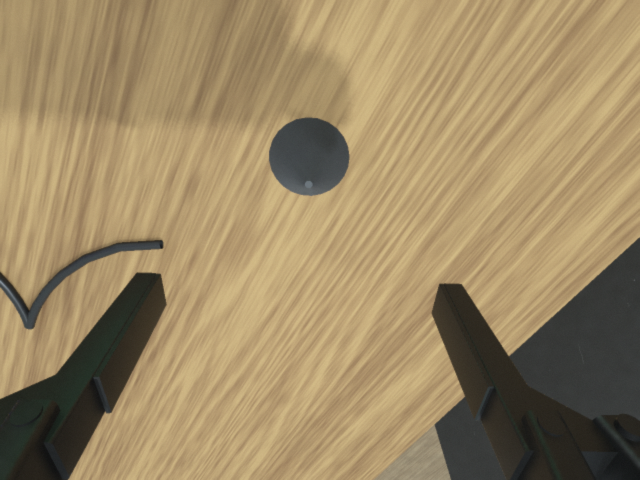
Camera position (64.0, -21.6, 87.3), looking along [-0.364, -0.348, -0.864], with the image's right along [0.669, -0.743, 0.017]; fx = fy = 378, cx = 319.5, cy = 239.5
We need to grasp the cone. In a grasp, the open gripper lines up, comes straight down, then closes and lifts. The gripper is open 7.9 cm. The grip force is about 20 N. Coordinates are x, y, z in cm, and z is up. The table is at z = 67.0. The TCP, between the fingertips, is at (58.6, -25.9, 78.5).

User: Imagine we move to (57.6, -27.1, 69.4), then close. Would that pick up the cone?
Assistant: No
